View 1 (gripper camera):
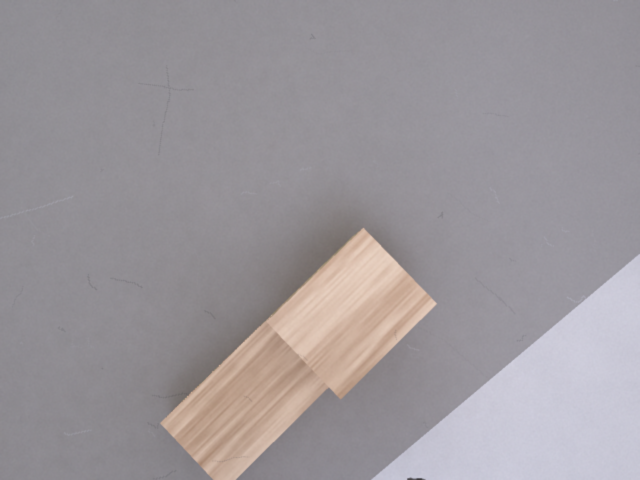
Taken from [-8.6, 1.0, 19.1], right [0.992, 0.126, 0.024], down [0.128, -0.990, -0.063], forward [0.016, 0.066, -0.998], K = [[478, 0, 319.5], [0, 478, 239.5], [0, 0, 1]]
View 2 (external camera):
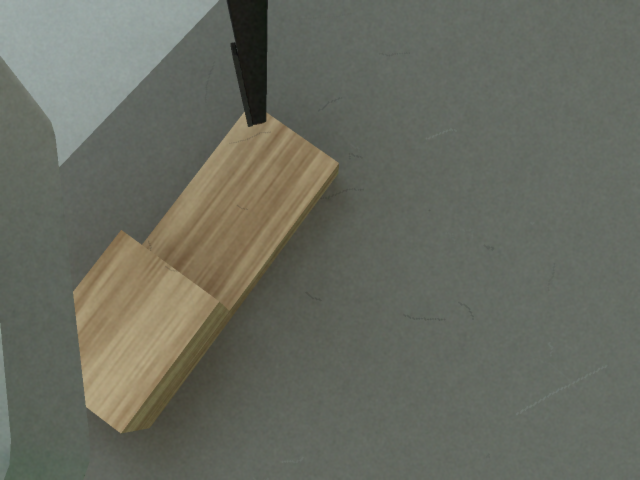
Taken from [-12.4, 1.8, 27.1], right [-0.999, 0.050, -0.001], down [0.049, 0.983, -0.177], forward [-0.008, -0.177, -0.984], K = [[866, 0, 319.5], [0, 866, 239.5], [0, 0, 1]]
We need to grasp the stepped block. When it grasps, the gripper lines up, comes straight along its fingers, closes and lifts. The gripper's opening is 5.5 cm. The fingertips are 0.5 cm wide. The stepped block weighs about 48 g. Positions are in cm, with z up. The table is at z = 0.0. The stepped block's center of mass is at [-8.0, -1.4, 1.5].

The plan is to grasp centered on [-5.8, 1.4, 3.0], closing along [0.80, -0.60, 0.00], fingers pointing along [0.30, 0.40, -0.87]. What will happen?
It's held firmly, and lifts cleanly.
